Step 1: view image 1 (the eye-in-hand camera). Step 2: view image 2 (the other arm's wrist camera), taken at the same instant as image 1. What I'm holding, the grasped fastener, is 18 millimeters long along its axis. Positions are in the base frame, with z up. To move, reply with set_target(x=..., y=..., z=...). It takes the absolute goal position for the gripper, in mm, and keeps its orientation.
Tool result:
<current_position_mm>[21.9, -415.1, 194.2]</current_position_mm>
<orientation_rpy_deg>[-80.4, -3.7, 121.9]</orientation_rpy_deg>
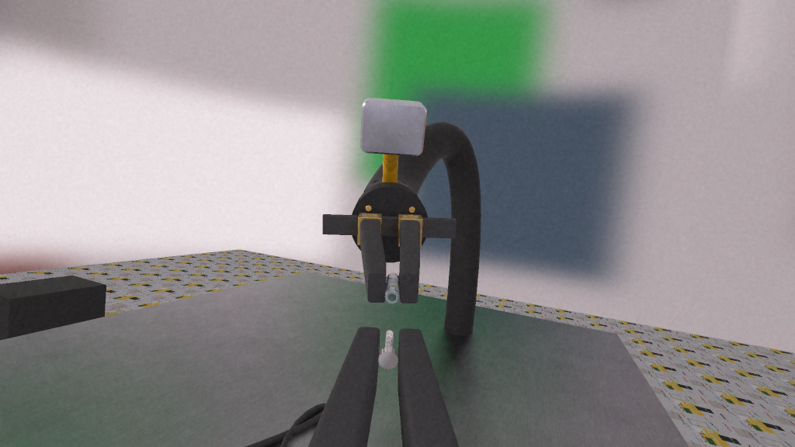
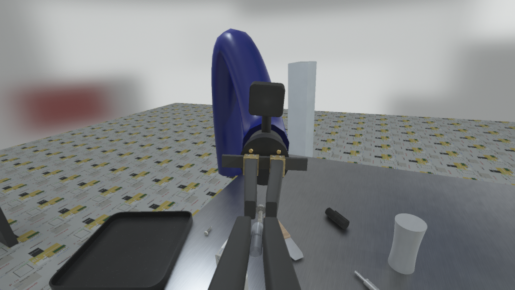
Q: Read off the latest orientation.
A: [-80.4, -3.7, 121.9]
